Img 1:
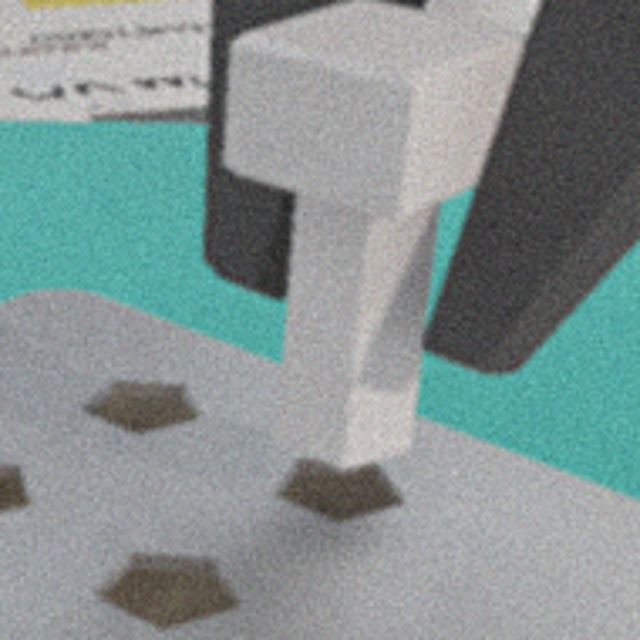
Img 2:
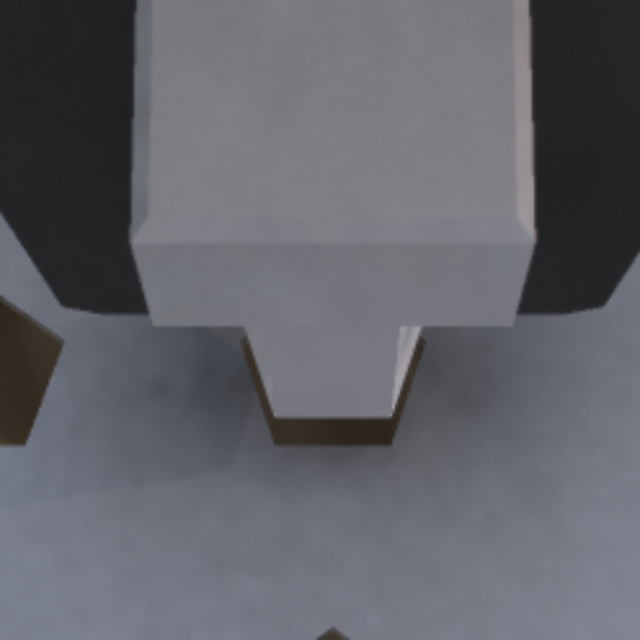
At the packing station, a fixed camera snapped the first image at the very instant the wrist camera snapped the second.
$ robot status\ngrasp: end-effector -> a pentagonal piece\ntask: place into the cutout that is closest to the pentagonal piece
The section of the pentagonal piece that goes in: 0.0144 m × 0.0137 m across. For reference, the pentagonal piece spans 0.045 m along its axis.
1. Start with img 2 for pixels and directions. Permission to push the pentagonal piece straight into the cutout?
Yes. It's lined up and straight, so slide it straight in.
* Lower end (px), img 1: (342, 441)
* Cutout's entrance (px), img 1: (337, 487)
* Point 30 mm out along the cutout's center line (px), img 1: (364, 237)
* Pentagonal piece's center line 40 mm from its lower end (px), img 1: (379, 85)
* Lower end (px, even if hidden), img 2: (333, 345)
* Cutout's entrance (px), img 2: (332, 369)
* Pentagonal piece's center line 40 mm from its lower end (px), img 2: (332, 96)
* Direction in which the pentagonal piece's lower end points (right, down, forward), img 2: [0.00, 0.20, 0.98]
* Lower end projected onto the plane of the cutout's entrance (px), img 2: (333, 371)
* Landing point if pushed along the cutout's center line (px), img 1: (337, 488)
